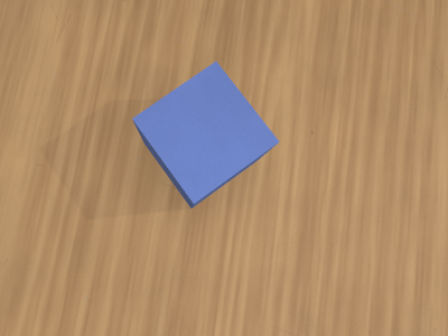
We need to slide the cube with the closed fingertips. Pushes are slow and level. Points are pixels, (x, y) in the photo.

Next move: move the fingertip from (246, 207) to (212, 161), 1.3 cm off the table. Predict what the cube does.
It slides along with almost no turn.
